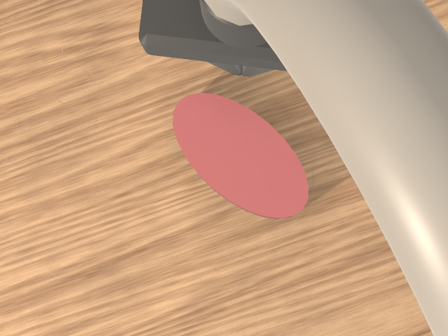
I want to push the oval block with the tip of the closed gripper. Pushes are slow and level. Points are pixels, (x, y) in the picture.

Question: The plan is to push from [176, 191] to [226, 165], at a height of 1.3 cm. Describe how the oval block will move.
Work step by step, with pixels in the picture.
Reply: In the picture, it goes mostly right.
The center of mass is at [240, 157].
The push's line passes through the center of mass.
Pushing right, through the center of mass, slides it with almost no turn.
Answer: It slides along with almost no turn.
